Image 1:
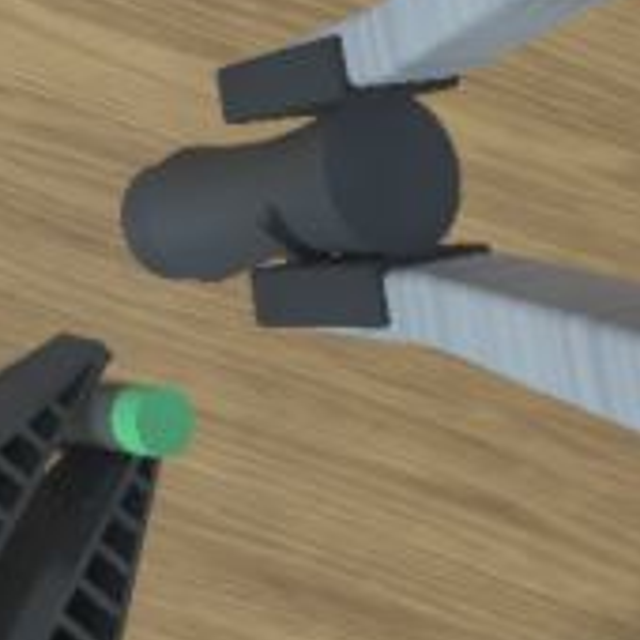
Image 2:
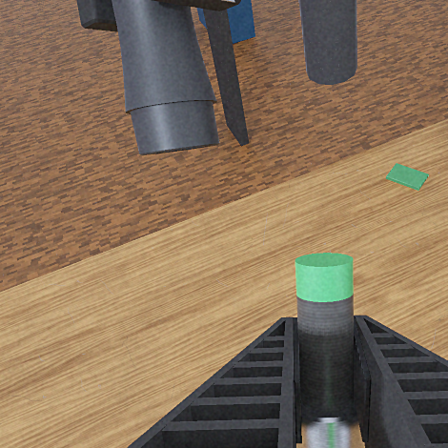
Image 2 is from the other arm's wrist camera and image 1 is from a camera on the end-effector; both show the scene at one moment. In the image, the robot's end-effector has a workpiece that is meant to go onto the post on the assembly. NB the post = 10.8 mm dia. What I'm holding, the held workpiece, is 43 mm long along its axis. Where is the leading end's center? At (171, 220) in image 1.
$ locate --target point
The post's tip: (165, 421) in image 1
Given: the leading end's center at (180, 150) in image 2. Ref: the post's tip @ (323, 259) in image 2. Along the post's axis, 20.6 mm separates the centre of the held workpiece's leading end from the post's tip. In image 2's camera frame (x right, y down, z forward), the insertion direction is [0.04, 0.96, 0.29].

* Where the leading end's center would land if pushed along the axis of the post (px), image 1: (90, 229)
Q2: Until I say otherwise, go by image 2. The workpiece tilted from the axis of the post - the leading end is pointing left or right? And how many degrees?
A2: Right, 5°
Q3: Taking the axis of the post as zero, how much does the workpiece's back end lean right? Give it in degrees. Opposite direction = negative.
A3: -5
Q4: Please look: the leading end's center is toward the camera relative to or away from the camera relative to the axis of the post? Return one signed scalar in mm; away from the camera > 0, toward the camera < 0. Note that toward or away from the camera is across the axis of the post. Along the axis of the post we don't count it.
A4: 18
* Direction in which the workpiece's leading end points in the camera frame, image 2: [0.13, 0.95, 0.29]
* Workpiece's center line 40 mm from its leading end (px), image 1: (372, 176)
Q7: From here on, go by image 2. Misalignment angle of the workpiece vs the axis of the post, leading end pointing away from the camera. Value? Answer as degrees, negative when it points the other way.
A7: -1
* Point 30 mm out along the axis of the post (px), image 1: (302, 440)
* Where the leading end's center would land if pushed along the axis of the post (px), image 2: (191, 248)
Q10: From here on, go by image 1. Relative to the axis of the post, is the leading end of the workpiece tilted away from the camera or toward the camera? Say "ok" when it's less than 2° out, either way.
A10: Away
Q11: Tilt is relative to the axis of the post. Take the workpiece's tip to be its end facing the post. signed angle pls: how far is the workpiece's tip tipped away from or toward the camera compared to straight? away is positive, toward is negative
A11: +4°
